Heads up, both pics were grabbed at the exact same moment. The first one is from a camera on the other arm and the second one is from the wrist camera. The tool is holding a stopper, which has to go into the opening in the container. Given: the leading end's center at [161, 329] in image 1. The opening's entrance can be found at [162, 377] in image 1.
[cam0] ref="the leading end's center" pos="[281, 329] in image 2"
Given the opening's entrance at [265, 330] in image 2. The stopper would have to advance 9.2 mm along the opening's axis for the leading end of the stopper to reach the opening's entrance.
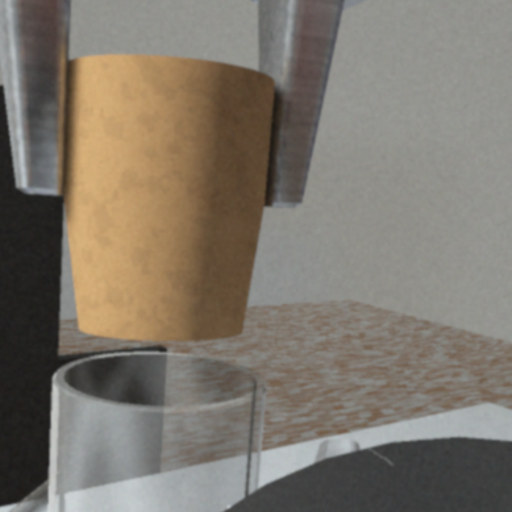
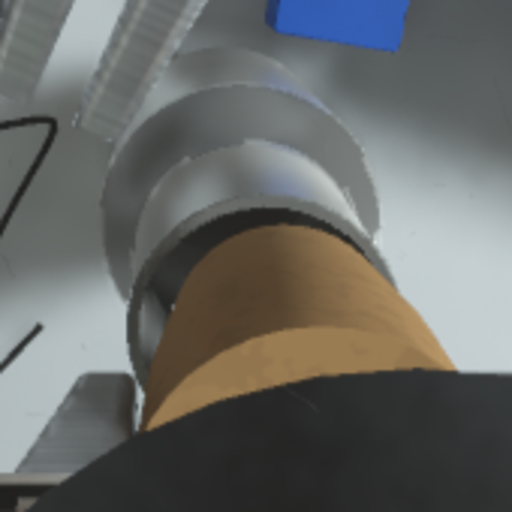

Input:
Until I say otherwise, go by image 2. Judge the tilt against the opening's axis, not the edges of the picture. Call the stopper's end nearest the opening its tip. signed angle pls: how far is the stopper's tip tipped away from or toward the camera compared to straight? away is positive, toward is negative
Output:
-5°
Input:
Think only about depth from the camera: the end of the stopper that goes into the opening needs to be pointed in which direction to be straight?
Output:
Away from the camera
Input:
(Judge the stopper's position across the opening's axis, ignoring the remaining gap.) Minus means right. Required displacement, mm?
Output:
2.1 mm
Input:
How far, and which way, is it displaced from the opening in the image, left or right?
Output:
2.1 mm right
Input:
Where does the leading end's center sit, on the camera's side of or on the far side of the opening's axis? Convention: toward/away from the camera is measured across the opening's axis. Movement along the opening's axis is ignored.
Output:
camera's side
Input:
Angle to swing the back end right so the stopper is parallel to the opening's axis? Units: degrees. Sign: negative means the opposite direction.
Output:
1
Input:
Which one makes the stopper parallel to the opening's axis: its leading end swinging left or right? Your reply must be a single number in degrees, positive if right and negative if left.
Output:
-1
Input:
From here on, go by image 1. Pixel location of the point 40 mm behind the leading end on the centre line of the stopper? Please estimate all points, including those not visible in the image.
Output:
[169, 87]
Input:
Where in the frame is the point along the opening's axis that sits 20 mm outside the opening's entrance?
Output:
[168, 263]
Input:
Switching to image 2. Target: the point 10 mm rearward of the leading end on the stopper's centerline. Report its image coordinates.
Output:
[288, 362]
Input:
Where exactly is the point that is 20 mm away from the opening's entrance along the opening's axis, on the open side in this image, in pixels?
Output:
[277, 382]
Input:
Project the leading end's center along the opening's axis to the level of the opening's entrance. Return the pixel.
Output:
[276, 308]
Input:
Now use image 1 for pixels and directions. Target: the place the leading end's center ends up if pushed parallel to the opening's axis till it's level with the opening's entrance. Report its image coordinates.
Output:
[158, 382]
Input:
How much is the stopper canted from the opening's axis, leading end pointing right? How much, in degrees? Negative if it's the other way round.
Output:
1
